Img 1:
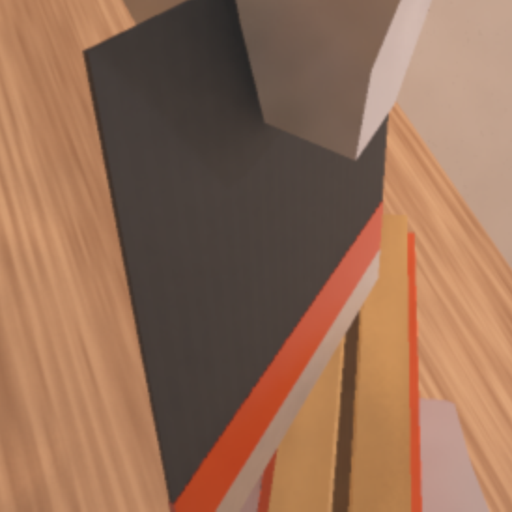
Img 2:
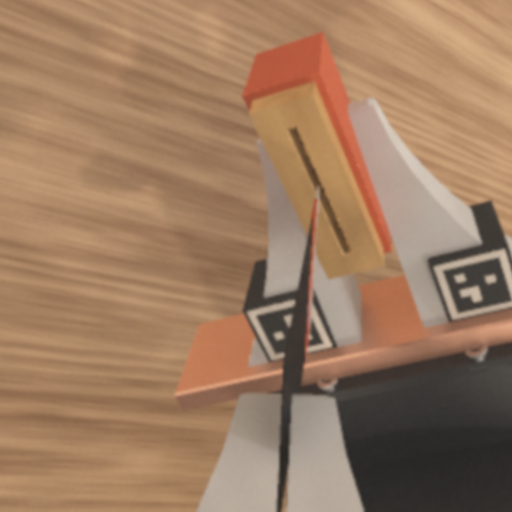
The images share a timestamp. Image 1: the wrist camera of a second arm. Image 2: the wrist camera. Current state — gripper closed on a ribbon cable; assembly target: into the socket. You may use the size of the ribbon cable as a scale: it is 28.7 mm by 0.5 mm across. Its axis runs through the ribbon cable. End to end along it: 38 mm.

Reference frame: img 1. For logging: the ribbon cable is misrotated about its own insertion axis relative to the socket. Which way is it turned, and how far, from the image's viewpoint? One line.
clockwise 23.0 degrees
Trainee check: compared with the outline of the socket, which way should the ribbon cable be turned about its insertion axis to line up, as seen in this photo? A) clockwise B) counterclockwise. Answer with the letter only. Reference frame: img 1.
B
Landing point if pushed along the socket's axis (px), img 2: (316, 227)
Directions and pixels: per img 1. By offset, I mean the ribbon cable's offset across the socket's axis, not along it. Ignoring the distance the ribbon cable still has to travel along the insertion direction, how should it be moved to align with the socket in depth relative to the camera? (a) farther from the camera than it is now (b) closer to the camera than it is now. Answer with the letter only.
a
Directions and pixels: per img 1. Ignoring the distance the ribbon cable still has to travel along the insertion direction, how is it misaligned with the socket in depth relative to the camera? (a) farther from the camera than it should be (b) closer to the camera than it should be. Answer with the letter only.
b
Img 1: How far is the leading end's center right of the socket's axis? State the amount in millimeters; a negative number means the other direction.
-4.0
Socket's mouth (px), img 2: (321, 195)
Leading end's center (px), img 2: (314, 257)
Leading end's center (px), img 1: (303, 397)
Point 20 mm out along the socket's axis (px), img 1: (358, 236)
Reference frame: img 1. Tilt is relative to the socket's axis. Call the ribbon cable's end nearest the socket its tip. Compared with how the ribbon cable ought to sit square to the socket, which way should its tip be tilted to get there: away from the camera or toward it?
Away from the camera
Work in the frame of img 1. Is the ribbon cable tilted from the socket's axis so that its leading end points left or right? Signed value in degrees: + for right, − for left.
0.3
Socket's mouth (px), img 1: (349, 369)
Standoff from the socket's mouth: 8.0 mm
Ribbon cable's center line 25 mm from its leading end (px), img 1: (301, 145)
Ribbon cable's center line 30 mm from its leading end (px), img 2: (289, 399)
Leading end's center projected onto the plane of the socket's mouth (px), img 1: (304, 442)
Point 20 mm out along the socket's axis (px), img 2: (316, 275)
